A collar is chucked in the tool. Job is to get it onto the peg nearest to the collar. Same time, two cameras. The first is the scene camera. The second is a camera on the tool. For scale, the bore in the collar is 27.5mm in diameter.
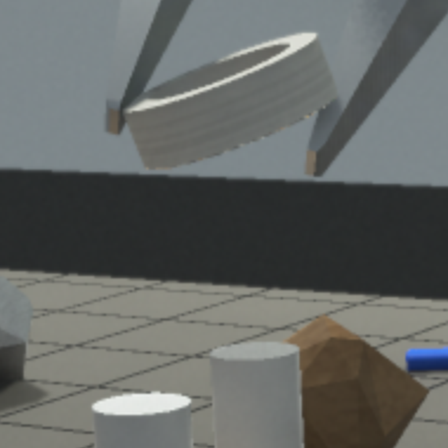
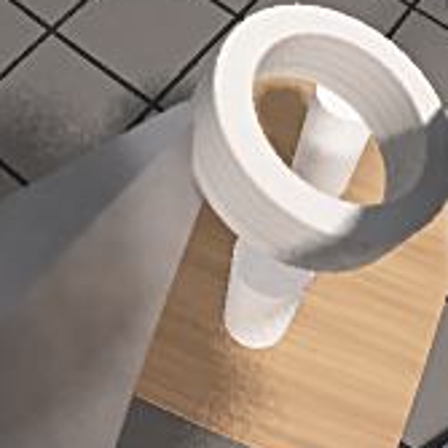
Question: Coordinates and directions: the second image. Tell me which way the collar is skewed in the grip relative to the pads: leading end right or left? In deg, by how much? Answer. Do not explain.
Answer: Left, 31°
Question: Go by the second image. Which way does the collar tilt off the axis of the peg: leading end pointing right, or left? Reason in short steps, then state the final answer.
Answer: Leading end at [306, 153]
10 mm back along its center line: [339, 119]
If it were straight, that would be at [317, 119]
The difference has a component of 20.5 px right
At about 7.3 px/mm, that's 20.5 / 7.3 = 2.8 mm
Its upper end leans asin(2.8 / 10) = 16° that way, so its leading end points left
=> Left
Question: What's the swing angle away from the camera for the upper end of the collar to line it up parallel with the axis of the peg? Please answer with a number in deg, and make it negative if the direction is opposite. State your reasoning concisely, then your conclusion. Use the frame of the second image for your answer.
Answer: Leading end at [306, 153]
10 mm back along its center line: [339, 119]
If it were straight, that would be at [317, 119]
The difference has a component of 8.8 px away from the camera
At about 6.14 px/mm, that's 8.8 / 6.14 = 1.4 mm
Its upper end leans asin(1.4 / 10) = 8° that way, so its leading end points toward the camera
=> -8
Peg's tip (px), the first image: [254, 350]
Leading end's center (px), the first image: [242, 130]
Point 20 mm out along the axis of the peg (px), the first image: [249, 243]
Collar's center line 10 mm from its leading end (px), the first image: [222, 78]
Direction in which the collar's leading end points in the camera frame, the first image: [0.35, 0.92, 0.17]
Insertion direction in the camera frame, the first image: [0.04, 0.99, 0.11]
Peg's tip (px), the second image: [274, 257]
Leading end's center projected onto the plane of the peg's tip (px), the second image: [275, 250]
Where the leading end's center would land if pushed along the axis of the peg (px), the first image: [253, 352]
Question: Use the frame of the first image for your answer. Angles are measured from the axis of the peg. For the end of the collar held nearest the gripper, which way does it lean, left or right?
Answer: left
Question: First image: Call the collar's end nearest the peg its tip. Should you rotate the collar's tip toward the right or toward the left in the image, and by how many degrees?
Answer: Toward the left, 18°
